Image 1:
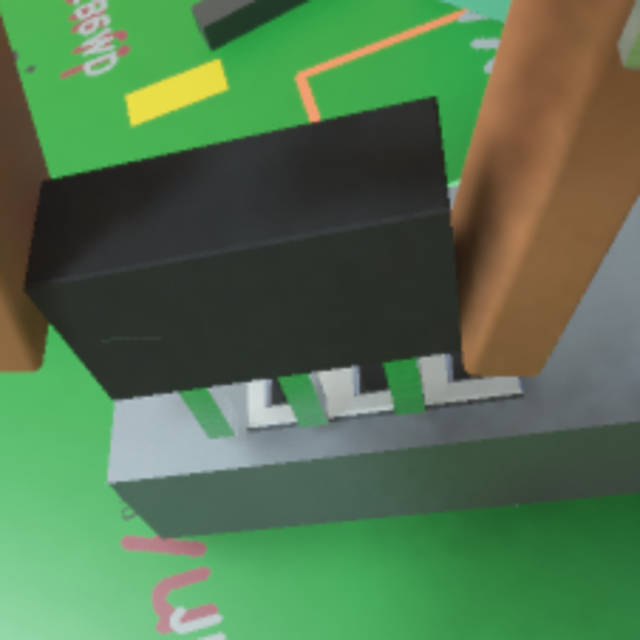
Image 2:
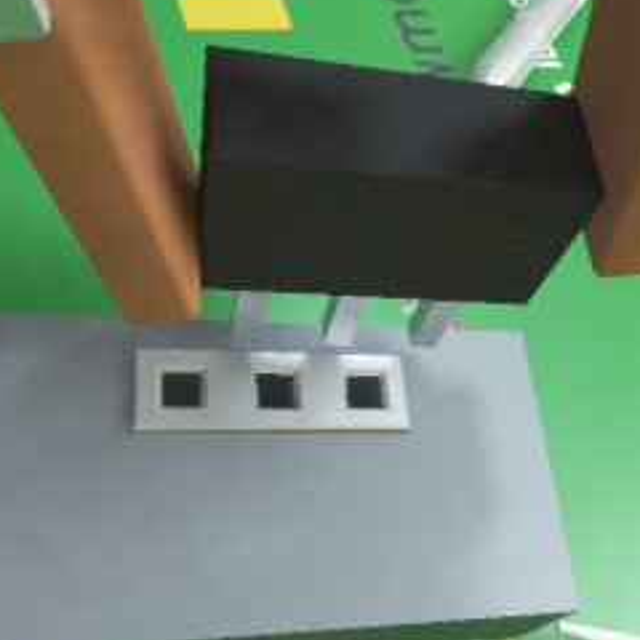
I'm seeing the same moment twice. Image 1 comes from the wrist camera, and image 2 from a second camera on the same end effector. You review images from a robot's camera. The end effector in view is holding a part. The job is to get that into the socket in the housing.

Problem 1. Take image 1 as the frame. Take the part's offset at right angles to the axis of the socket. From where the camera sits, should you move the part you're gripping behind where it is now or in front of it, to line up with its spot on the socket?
Behind

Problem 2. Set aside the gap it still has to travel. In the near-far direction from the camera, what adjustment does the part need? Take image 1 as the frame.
Move it farther from the camera.

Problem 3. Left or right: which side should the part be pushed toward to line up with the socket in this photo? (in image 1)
right

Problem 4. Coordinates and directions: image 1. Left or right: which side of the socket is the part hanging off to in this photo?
left

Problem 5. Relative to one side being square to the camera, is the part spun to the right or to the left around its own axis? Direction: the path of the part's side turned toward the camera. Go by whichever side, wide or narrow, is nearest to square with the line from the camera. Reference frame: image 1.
Left

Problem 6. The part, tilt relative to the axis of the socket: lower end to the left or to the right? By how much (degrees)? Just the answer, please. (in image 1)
0°
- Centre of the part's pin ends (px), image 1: (313, 413)
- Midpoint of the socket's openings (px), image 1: (377, 372)
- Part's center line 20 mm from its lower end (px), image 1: (274, 317)
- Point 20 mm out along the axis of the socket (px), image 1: (352, 271)
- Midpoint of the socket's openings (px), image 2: (276, 388)
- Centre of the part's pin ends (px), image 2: (336, 333)
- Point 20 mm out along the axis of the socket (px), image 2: (299, 304)
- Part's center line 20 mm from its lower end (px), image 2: (370, 240)
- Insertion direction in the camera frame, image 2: [-0.26, 0.42, 0.87]
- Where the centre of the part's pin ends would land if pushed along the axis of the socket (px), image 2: (331, 344)
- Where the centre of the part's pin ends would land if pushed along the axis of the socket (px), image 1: (318, 425)

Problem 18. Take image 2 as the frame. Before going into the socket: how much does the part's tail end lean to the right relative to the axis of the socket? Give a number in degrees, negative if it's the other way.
0
